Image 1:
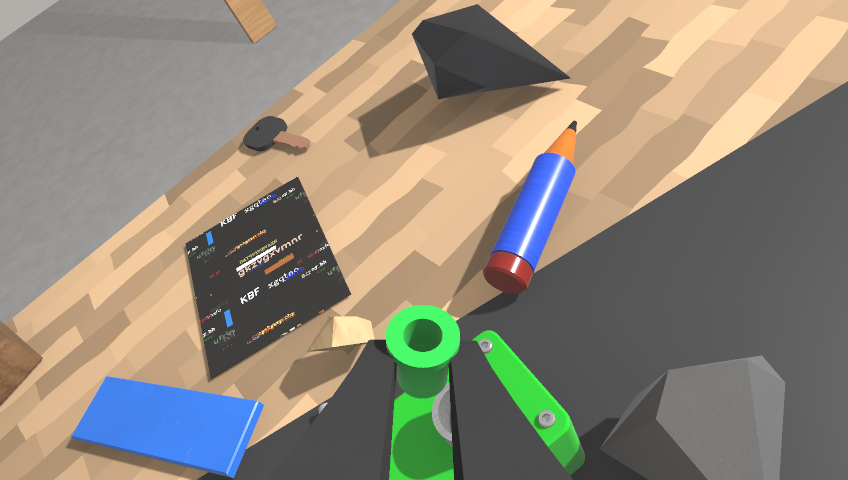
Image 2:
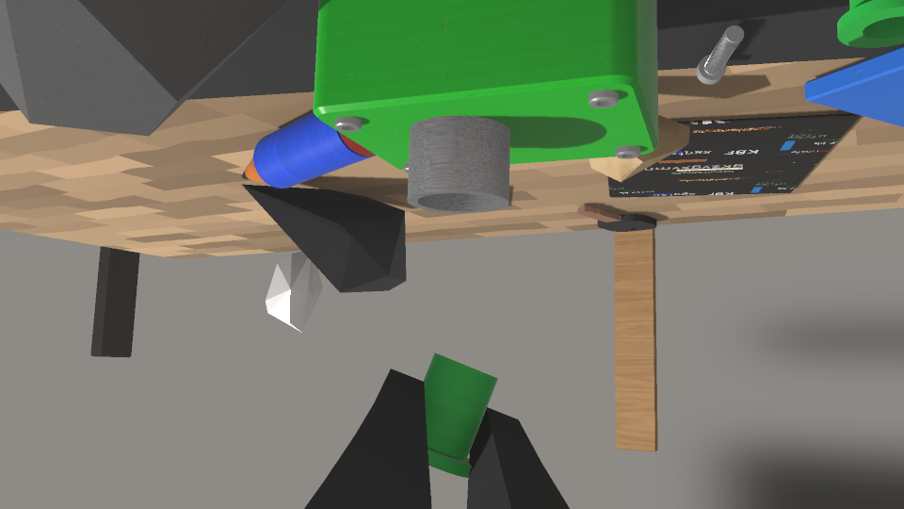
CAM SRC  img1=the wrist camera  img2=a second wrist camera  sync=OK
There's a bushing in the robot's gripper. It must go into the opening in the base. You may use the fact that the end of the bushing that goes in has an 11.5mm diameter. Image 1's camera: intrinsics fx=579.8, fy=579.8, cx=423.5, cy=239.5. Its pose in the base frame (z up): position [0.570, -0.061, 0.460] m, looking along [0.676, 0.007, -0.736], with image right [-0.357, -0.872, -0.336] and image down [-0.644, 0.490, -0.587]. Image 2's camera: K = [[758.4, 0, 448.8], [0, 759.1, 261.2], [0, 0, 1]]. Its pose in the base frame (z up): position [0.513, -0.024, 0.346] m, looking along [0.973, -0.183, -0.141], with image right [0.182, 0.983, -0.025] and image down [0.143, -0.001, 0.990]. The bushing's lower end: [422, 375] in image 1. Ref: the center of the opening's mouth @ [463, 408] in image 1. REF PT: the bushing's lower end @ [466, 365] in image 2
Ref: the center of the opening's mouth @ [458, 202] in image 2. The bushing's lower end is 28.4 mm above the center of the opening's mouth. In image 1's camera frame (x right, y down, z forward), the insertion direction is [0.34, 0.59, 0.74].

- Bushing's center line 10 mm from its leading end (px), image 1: [422, 351]
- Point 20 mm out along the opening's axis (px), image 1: [439, 378]
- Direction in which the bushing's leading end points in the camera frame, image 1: [-0.01, 0.69, 0.73]
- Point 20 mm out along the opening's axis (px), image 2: [455, 316]
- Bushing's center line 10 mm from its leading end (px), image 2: [444, 421]
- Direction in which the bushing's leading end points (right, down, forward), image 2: [0.37, -0.92, 0.12]
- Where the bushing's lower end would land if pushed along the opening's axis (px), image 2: [470, 199]
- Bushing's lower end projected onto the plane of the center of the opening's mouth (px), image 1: [458, 420]
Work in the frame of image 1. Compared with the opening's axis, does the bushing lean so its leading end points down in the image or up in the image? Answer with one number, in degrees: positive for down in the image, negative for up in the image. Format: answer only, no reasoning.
5
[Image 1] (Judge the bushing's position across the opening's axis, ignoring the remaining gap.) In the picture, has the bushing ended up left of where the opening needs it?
Yes
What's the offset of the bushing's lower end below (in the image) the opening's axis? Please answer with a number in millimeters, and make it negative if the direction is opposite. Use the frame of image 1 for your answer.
2.9
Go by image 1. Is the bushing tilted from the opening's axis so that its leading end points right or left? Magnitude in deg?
Left, 20°
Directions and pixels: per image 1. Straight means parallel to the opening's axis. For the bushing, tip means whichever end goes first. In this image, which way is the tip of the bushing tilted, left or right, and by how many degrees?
Left, 20 degrees
